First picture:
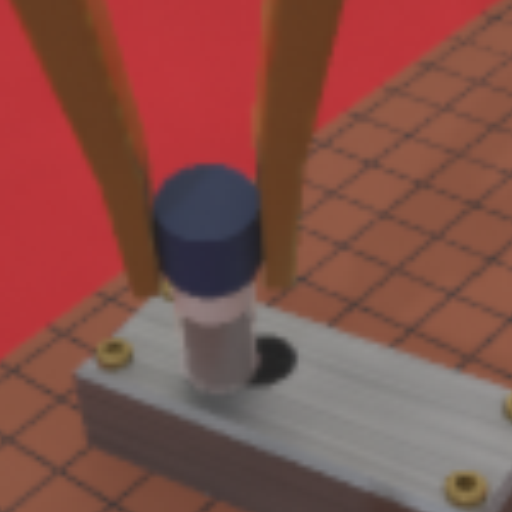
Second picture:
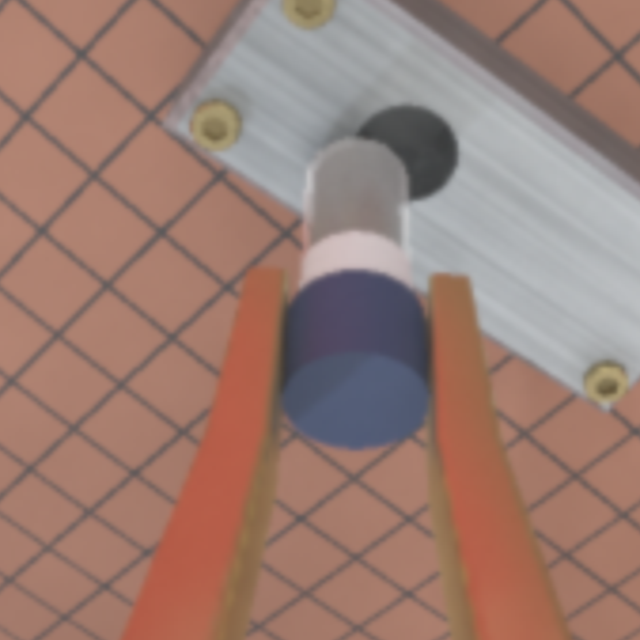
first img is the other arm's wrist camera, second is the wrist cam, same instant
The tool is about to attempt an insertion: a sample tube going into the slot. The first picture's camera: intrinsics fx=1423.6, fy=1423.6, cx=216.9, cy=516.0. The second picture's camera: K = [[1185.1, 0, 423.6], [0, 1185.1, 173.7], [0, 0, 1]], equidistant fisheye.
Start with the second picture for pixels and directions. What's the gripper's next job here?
Swing the sample tube's back end 12° nearer to the camera, pivoting on its leading end. Shift the sample tube 6.3 mm to the right and 2.3 mm nearer to the camera. Then slide it straight in.
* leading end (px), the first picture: x=219, y=366
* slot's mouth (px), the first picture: x=256, y=360
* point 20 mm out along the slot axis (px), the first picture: x=248, y=265
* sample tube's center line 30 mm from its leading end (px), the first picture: x=209, y=246
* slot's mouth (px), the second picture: x=405, y=154
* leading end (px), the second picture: x=356, y=174
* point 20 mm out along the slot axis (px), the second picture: x=407, y=226
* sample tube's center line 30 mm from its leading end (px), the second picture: x=355, y=339
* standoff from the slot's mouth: 1.4 mm
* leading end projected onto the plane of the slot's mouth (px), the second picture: x=356, y=169
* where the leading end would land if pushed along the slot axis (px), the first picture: x=220, y=372
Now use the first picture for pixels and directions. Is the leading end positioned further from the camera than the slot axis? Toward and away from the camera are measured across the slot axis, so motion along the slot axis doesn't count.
no
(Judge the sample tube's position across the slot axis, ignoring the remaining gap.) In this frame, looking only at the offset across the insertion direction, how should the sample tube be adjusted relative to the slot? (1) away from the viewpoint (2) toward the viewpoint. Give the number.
1
